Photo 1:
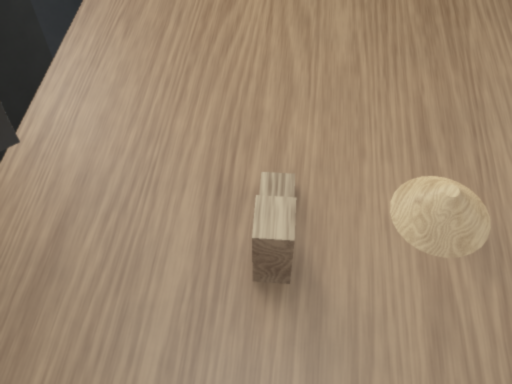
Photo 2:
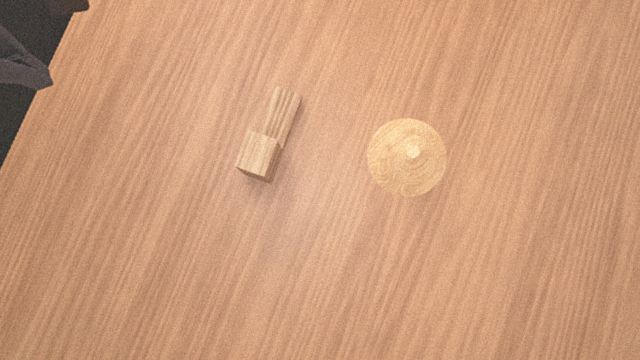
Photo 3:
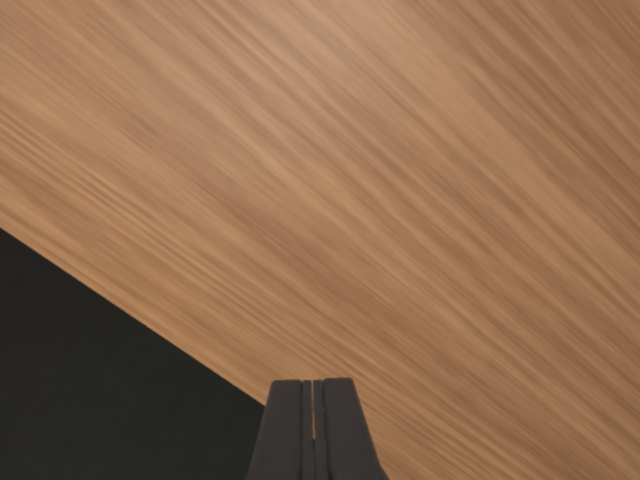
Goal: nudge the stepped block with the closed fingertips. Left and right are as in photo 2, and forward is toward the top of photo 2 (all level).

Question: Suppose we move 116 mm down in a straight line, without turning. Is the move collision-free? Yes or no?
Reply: Yes
